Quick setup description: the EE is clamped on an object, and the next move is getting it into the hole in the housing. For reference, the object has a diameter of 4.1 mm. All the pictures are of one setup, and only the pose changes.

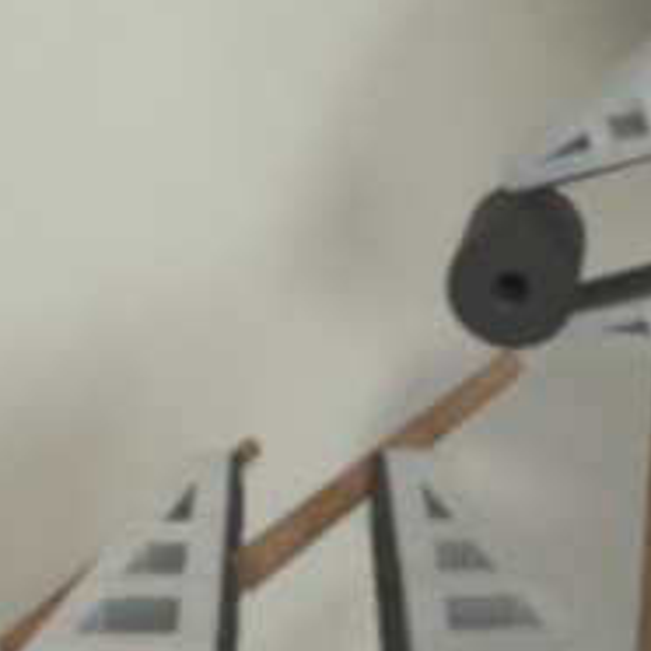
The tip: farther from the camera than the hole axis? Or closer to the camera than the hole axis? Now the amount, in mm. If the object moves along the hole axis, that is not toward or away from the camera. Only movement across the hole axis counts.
farther, 3 mm

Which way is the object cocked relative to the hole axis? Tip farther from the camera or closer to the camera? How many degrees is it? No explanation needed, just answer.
farther, 2°

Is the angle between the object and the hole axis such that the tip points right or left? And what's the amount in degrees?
right, 17°

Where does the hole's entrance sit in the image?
(510, 290)

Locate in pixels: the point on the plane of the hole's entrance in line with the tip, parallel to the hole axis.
(524, 314)

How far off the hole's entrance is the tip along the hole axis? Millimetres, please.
17 mm

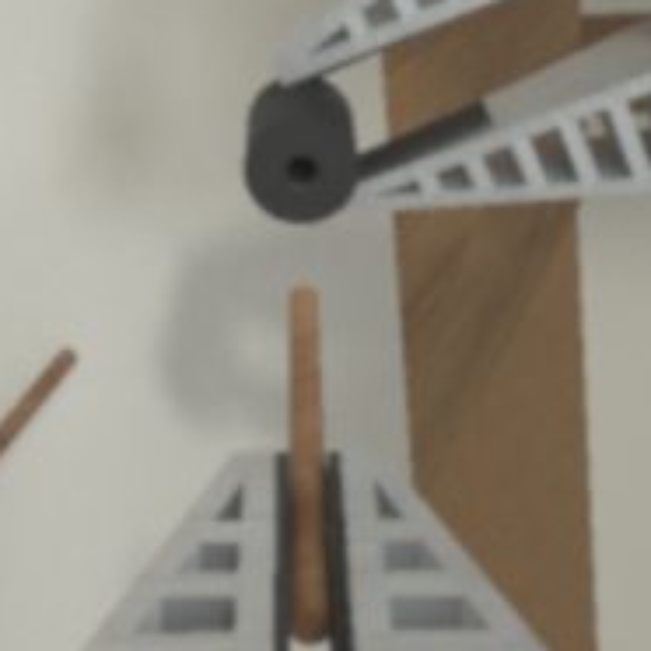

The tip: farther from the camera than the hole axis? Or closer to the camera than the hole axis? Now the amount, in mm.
0 mm

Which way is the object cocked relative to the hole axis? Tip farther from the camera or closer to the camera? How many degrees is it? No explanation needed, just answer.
0°

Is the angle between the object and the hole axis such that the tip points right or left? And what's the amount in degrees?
0°

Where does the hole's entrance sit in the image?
(301, 171)

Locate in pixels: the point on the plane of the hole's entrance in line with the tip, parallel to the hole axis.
(300, 171)

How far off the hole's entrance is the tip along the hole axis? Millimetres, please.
45 mm

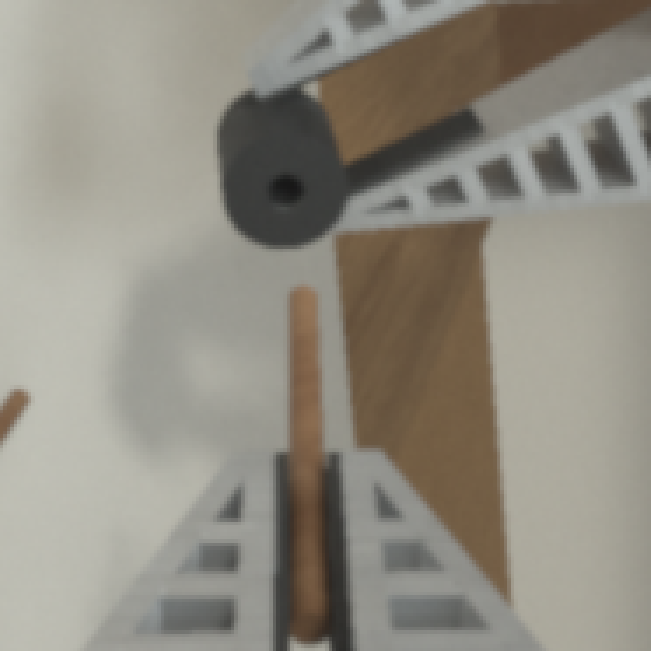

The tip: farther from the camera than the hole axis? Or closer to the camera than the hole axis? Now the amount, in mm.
farther, 5 mm

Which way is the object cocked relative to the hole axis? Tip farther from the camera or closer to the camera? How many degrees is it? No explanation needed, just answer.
farther, 1°

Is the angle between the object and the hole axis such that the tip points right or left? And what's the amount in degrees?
right, 5°

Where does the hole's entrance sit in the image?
(286, 192)

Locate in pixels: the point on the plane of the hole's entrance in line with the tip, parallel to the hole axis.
(288, 220)

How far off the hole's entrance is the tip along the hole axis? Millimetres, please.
25 mm

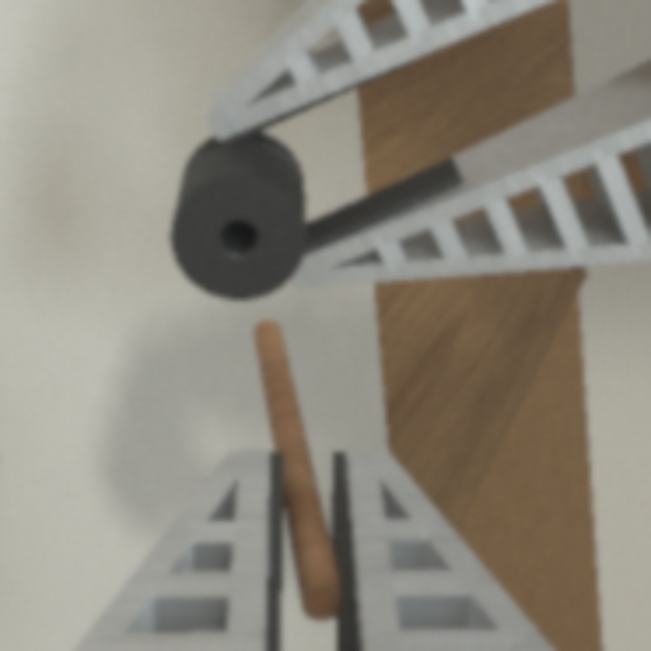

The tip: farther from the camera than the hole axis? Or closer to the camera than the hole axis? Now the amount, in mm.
farther, 10 mm

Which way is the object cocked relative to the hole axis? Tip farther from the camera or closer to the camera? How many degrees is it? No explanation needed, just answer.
farther, 3°

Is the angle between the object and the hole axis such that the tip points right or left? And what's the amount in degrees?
left, 5°

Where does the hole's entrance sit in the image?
(238, 239)

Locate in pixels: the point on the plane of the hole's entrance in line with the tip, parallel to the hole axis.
(268, 300)

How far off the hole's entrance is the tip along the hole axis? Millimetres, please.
11 mm

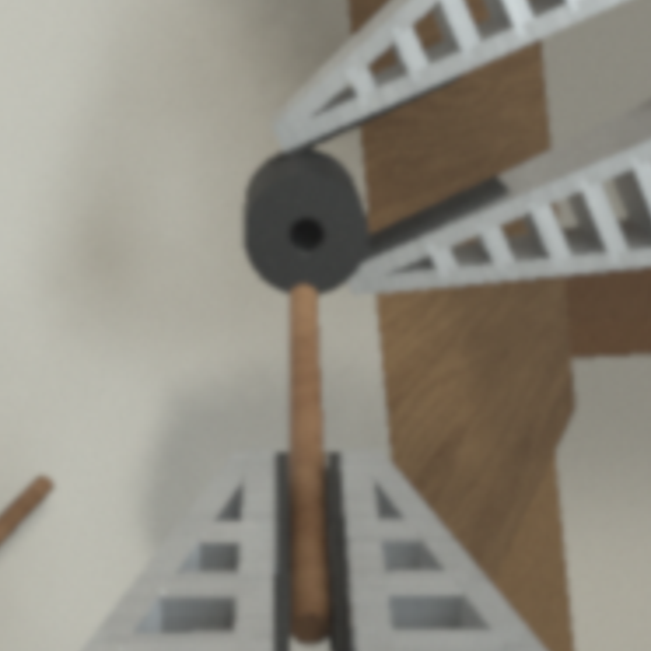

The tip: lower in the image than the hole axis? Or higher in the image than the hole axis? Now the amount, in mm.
lower, 3 mm

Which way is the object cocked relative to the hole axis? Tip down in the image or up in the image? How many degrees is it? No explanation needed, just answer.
up, 12°

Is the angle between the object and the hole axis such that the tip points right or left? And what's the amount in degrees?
right, 1°

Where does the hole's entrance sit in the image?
(306, 236)

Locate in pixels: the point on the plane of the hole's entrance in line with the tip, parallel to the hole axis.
(298, 256)

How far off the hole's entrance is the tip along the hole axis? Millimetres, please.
Can't tell exactly when looking along the axis: roughly 4 to 25 mm. A side view would settle it.
